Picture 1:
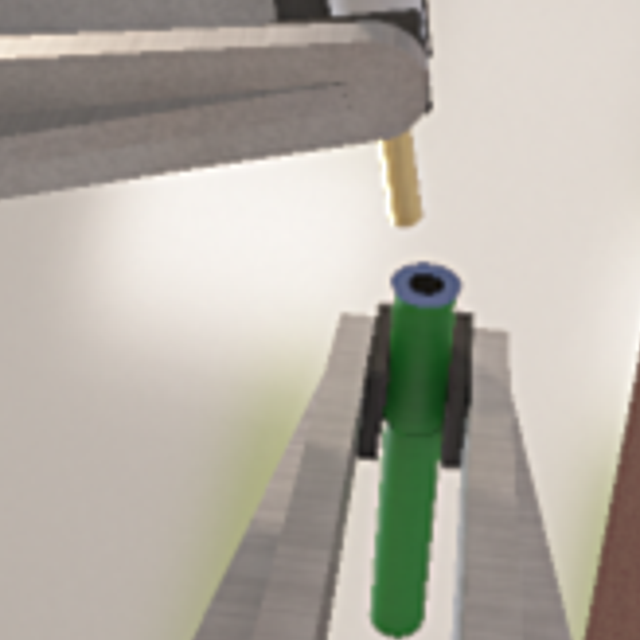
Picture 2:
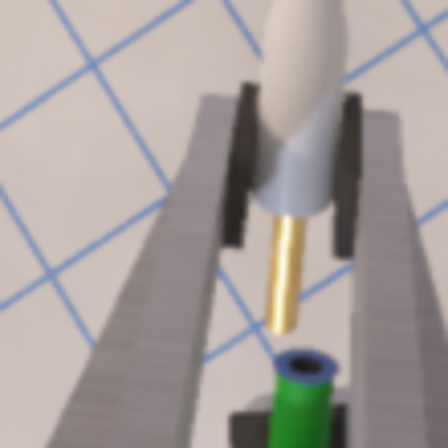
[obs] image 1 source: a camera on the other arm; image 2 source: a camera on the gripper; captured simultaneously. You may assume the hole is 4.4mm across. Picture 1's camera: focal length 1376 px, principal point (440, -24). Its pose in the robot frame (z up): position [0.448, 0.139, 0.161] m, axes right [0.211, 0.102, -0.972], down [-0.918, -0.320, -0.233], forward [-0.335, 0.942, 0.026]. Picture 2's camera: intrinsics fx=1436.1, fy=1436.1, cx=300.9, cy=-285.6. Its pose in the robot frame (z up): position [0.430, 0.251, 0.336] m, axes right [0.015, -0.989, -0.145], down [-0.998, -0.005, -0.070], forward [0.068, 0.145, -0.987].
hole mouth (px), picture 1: (426, 284)
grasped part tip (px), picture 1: (406, 221)
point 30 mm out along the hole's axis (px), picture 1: (446, 51)
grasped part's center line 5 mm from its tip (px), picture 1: (401, 184)
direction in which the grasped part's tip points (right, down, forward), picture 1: [0.10, 0.90, 0.41]
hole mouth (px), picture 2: (305, 365)
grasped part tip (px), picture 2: (280, 326)
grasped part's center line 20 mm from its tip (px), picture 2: (293, 178)
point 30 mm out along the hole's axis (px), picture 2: (326, 125)
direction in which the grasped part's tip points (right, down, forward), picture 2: [-0.08, 0.97, 0.25]
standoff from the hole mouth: 6.0 mm
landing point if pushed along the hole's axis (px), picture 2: (276, 374)
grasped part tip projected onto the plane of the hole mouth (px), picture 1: (403, 264)

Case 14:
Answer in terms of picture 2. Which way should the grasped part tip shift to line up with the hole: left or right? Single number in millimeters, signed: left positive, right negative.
-3.4

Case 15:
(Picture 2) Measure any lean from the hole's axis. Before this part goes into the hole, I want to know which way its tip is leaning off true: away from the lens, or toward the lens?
Away from the lens

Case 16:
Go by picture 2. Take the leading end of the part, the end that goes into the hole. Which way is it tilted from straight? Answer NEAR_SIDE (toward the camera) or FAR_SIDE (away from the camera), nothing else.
FAR_SIDE

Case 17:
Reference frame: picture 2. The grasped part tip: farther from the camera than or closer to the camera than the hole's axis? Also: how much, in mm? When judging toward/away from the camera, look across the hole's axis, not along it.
2.7 mm closer

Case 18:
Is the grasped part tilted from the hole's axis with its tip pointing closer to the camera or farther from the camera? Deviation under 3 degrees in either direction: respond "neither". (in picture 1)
neither
